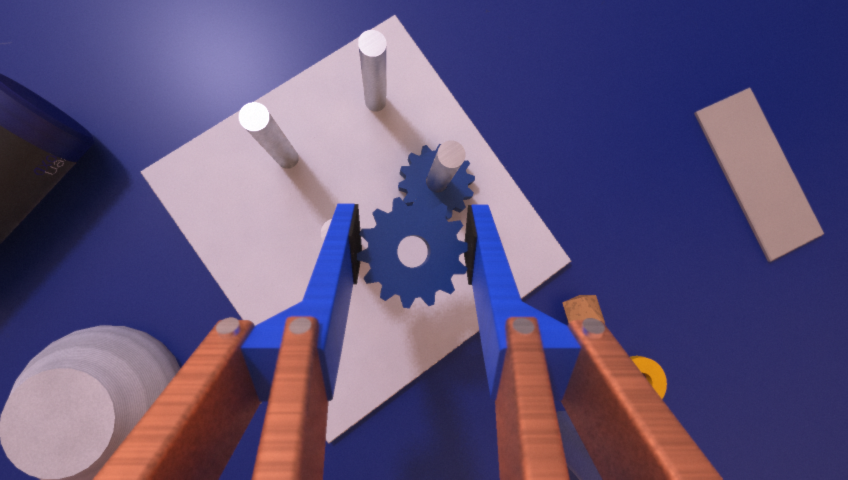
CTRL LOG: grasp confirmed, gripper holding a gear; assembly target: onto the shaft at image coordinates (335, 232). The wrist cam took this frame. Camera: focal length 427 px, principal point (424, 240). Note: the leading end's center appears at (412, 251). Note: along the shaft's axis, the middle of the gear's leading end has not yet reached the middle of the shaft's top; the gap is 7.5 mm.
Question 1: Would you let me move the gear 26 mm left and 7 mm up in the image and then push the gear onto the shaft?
Not yet. Tilt the gear's back end 3 degrees up in the image, pivoting on its leading end. Then make that move, and guide it straight on.
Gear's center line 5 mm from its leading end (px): (413, 251)
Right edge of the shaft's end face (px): (350, 233)
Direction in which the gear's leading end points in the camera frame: [-0.11, 0.03, 0.99]
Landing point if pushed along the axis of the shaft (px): (410, 253)
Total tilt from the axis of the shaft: 4 degrees
